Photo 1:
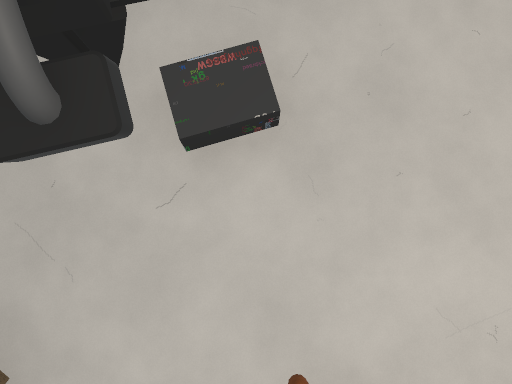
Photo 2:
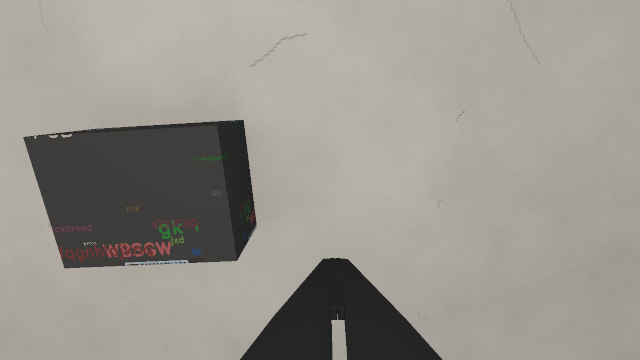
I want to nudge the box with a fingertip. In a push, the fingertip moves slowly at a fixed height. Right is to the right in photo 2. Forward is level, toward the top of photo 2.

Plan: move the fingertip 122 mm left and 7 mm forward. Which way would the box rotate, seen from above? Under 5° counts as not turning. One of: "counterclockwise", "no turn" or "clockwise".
no turn
